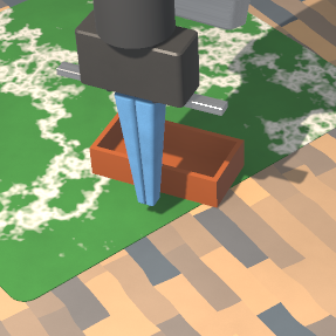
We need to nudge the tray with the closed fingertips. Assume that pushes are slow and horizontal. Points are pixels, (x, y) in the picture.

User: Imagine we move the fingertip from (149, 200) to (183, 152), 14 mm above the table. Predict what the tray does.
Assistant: It slides, and turns counterclockwise by about 15° (seen from above).
